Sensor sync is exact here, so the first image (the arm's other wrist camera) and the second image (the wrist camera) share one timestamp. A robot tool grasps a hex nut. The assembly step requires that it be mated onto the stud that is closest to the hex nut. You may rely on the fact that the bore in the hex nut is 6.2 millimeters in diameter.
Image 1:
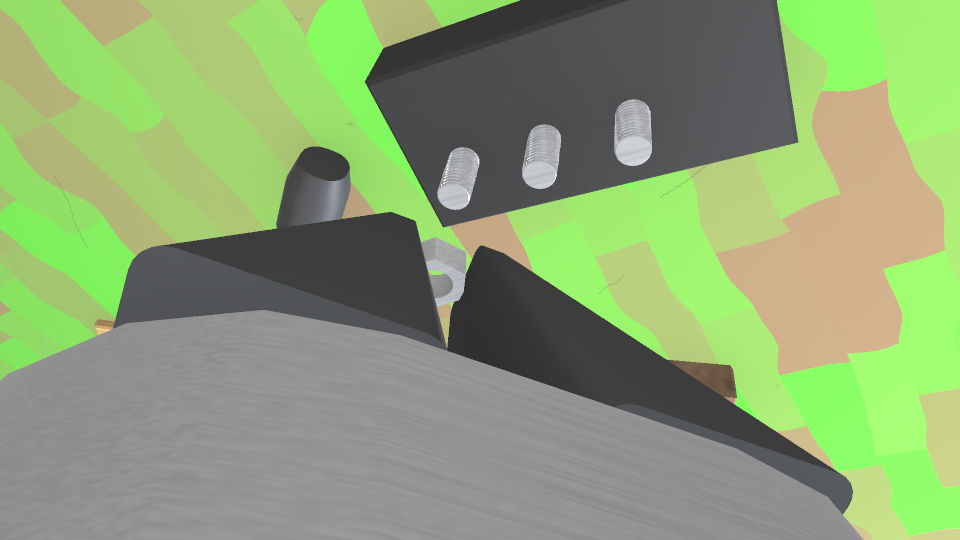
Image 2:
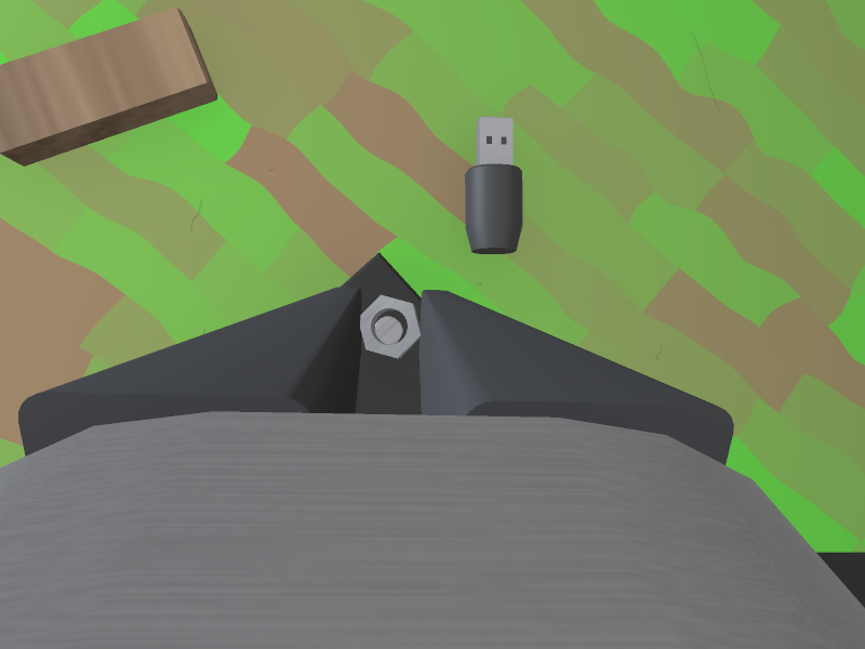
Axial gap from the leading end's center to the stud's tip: 17 mm
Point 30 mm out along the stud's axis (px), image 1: (417,318)
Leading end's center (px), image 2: (392,327)
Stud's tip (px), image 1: (453,197)
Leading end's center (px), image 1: (434,261)
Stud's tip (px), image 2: (388,330)
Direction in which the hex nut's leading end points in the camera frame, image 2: [0.05, 0.04, 1.00]
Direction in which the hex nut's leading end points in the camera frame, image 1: [0.00, -0.71, 0.70]
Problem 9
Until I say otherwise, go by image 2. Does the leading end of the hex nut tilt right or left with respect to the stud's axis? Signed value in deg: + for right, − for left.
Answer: 9.0
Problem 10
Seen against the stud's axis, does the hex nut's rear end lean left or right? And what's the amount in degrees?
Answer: 9.0 degrees left
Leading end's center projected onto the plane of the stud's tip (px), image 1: (453,197)
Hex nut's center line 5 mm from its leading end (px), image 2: (389,326)
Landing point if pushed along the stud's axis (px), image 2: (388,330)
